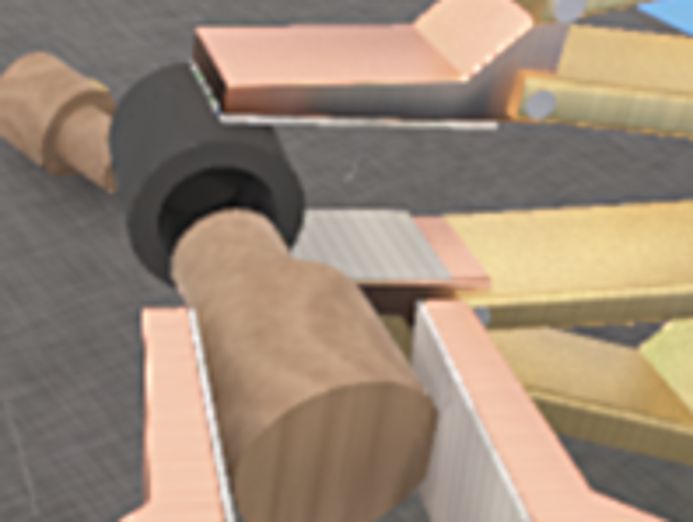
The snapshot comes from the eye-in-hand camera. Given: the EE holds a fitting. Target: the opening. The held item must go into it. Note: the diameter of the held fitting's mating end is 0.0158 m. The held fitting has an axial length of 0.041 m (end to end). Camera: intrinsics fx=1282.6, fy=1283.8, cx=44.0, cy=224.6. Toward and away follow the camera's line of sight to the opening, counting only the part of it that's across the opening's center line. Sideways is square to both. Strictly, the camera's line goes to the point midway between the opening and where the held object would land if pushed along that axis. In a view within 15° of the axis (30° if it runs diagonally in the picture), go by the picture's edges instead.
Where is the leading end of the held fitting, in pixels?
[224, 254]

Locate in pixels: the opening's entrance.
[217, 219]

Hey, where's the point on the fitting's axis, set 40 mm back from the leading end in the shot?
[336, 459]

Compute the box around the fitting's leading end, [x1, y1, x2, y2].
[173, 211, 274, 295]

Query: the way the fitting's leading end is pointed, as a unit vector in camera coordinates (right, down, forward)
[-0.22, -0.58, 0.78]

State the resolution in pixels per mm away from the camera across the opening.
5.7

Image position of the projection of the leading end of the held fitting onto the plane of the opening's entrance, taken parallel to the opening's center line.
[211, 220]

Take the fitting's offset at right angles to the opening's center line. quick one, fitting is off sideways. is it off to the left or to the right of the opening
to the left

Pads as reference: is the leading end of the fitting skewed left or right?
Left

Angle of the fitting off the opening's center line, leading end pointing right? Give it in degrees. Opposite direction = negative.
-6

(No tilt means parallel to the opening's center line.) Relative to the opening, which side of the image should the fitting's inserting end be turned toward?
Right

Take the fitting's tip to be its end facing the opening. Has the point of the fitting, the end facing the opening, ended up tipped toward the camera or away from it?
Toward the camera

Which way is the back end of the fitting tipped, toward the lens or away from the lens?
Away from the lens
